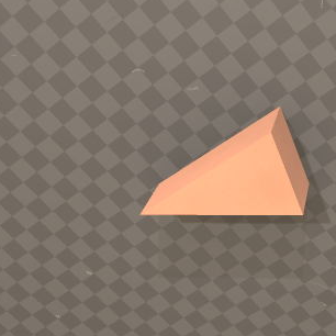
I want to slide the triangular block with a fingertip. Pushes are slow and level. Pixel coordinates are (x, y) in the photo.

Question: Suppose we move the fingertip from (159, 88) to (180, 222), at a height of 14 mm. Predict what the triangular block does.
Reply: It slides, and turns counterclockwise by about 30° (seen from above).
